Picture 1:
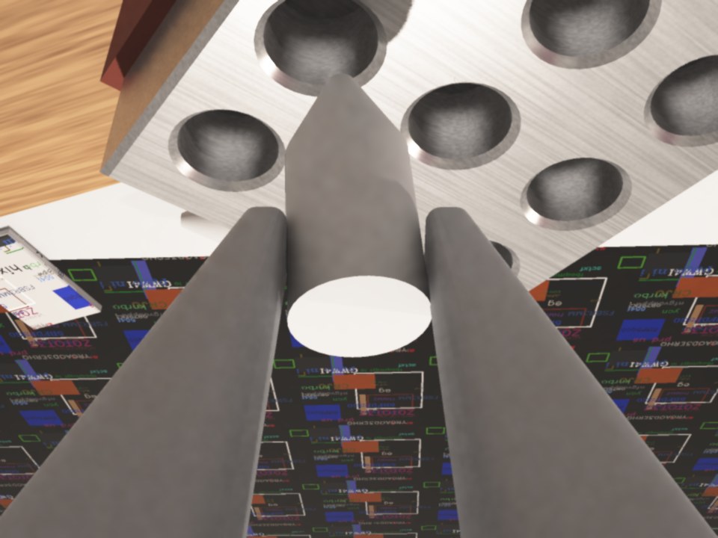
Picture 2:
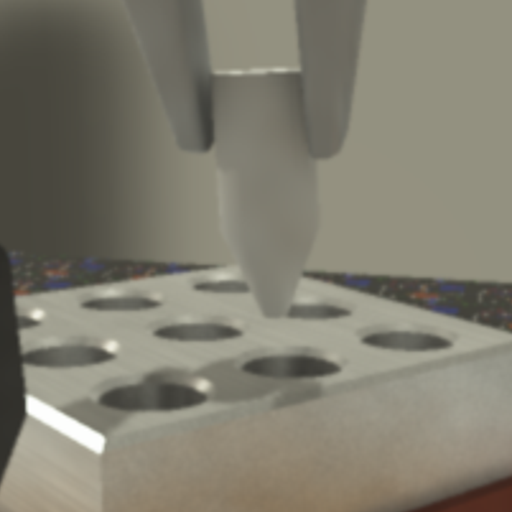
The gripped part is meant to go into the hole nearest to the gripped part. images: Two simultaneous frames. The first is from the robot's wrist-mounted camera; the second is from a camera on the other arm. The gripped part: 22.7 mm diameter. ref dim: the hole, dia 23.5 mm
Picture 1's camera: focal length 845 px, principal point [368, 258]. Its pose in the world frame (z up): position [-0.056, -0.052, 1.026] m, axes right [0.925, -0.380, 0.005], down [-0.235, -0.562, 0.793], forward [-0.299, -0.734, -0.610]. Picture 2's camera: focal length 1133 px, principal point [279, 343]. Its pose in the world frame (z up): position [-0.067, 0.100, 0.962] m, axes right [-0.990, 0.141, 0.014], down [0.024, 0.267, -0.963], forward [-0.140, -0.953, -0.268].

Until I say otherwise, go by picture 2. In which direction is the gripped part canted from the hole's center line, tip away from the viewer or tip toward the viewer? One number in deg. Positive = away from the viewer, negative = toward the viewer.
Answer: -0.8
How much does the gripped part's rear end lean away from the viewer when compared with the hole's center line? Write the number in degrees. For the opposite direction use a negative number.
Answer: 0.8
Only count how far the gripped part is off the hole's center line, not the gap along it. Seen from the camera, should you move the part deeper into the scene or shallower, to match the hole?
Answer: Shallower
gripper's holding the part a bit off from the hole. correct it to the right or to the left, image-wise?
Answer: to the right
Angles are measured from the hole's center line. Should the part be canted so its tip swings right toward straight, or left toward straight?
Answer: Left
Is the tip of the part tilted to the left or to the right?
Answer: The tip is tilted to the right.
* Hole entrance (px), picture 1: [320, 46]
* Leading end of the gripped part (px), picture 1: [341, 84]
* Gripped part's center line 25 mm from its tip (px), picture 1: [348, 177]
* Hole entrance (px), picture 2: [291, 361]
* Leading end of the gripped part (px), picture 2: [275, 315]
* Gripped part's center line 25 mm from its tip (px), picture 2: [269, 208]
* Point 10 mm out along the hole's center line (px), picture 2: [292, 319]
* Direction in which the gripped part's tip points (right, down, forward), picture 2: [0.05, 0.97, 0.25]
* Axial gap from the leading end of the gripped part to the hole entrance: 10.5 mm
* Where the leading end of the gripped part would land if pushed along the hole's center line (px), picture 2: [274, 358]
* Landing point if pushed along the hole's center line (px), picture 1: [341, 50]
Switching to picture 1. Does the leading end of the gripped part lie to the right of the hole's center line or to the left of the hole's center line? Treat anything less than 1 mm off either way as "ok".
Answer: Right
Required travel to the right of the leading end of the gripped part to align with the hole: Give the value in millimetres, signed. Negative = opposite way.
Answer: -4.3
